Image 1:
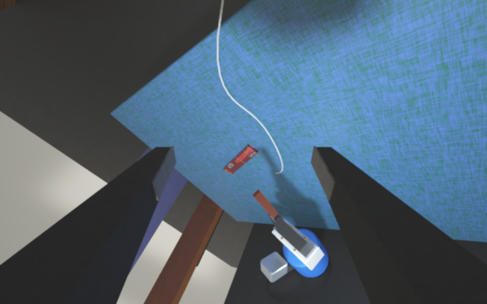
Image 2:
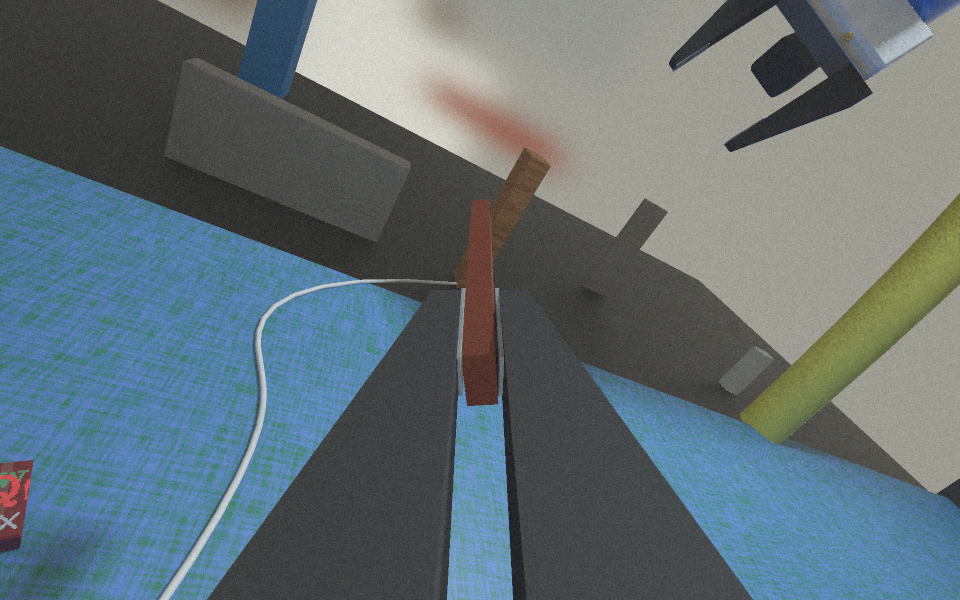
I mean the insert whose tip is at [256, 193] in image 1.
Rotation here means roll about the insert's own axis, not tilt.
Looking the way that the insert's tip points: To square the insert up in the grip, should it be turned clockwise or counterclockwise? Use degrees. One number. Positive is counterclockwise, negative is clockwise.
-4
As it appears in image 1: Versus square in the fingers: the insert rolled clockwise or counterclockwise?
clockwise
